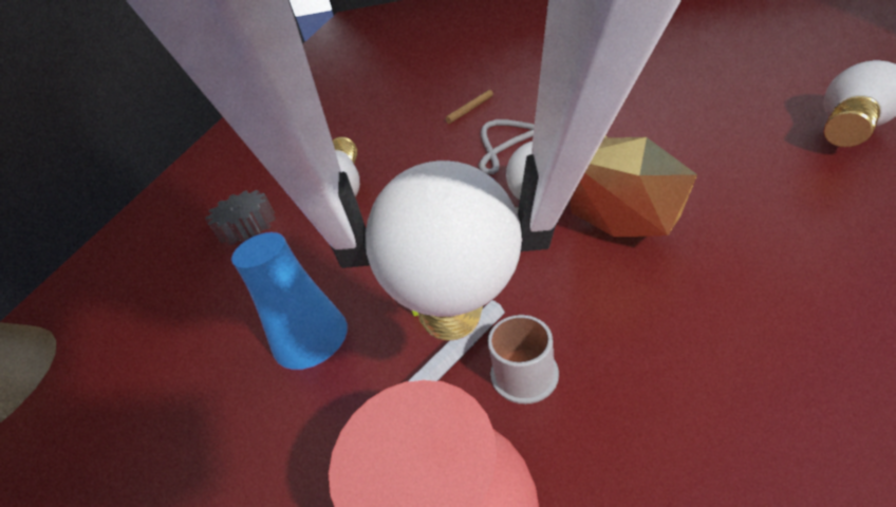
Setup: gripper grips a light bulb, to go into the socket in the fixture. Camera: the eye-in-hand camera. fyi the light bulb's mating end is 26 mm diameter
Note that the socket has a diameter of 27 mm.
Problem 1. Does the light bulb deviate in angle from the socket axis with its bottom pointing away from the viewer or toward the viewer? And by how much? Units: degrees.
Away, 19.5 deg
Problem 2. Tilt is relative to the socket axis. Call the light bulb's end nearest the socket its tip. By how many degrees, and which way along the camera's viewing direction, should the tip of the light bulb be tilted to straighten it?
19.5° toward the camera
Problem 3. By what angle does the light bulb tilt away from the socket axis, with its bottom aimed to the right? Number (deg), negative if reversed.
-6.0
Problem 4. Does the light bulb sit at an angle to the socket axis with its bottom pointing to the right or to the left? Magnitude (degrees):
Left, 6.0 deg
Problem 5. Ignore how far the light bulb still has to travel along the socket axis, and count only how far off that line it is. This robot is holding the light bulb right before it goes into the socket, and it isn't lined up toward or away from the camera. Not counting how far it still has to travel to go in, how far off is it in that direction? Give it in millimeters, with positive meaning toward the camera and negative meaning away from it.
+10.8 mm
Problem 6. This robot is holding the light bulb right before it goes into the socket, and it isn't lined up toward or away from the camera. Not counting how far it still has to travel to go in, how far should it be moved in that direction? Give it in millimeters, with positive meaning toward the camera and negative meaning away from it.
-10.8 mm
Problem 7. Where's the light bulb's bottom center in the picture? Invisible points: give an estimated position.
[450, 311]
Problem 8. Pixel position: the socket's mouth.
[519, 338]
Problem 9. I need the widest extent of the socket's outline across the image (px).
57 px
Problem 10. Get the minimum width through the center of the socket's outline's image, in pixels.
45 px
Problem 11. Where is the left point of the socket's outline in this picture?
[491, 344]
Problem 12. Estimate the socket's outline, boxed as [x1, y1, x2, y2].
[491, 317, 548, 362]
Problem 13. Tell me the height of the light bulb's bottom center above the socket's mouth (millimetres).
38.8 mm
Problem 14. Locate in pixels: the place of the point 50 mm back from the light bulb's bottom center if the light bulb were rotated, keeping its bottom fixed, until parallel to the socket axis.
[423, 213]
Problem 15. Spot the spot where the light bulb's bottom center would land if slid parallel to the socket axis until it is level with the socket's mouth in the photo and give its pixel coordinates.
[465, 368]
